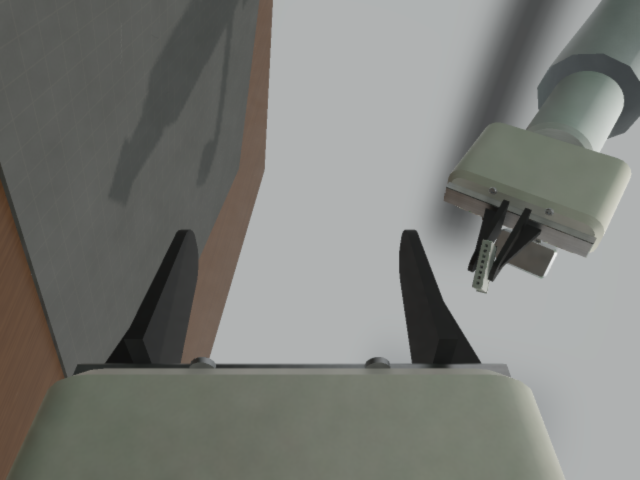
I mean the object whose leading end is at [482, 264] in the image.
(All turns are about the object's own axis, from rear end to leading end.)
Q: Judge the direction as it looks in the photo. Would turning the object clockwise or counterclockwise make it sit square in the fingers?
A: Clockwise
